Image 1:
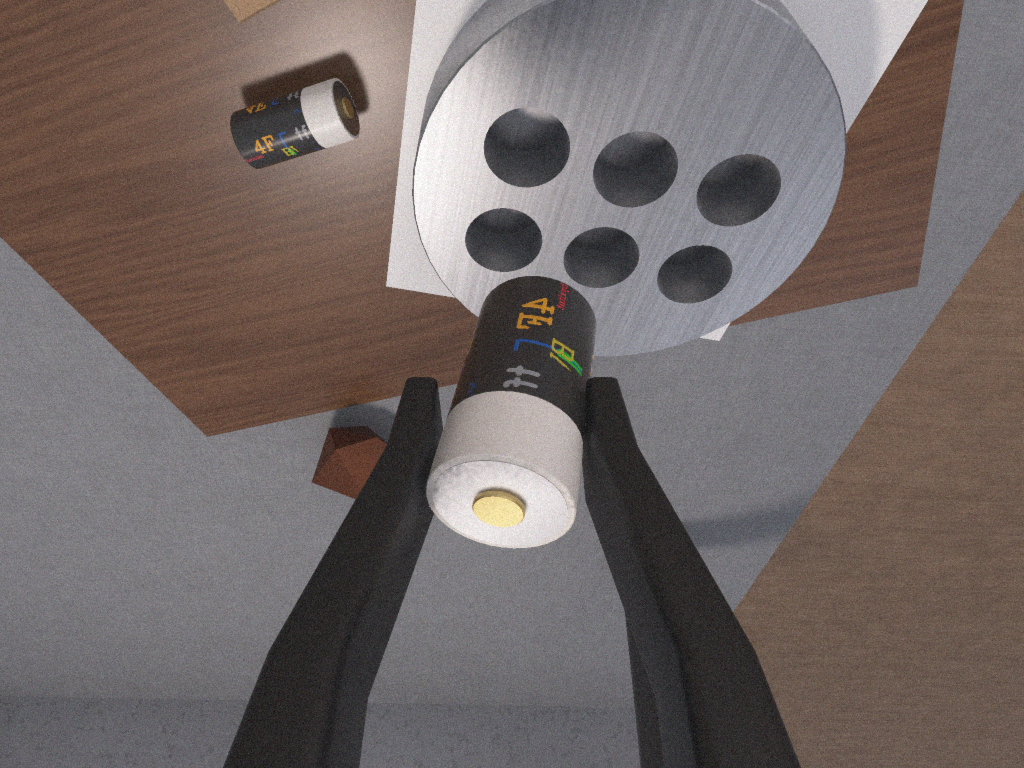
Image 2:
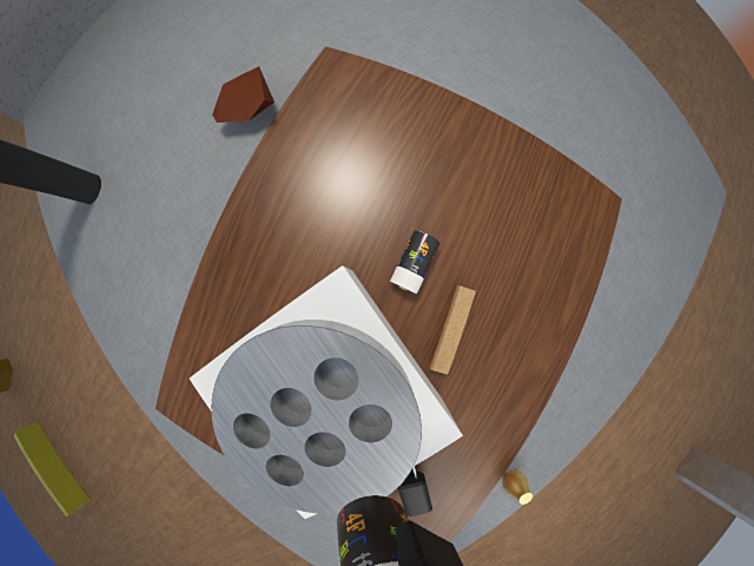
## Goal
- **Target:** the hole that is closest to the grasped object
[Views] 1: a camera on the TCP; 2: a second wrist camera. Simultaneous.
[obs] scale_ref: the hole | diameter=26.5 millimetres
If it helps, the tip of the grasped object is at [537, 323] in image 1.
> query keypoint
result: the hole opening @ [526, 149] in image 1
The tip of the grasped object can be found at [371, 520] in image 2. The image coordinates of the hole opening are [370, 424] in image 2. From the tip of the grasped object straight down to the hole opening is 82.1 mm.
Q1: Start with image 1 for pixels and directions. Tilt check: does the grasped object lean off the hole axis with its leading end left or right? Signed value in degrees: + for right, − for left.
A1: 9
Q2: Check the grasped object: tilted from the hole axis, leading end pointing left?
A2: no
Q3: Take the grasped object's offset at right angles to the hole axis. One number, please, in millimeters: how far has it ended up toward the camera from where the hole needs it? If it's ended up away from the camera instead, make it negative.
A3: +4 mm
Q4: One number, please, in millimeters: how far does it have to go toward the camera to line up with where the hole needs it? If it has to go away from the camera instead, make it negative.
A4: -4 mm
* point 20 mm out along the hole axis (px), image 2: [369, 439]
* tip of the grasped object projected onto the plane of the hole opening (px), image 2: [373, 428]
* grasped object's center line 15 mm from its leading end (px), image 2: [378, 546]
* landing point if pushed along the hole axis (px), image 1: [530, 138]
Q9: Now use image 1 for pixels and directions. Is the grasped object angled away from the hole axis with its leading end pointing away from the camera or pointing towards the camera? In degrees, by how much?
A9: 5° away
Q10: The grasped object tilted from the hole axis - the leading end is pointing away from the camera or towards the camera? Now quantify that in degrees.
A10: 5° away
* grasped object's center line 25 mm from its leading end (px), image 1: [521, 402]
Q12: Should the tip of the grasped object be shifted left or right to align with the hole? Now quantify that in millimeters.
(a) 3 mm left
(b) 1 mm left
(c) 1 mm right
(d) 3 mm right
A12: b
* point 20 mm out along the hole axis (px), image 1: [527, 184]
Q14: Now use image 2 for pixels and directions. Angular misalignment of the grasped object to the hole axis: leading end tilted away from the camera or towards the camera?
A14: away
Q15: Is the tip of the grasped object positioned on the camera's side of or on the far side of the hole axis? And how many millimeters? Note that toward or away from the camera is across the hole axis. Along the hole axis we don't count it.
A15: 3 mm to the far side
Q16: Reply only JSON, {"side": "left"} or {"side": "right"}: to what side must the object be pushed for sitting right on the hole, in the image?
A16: {"side": "left"}
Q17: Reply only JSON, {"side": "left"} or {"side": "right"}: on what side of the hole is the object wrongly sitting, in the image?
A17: {"side": "right"}
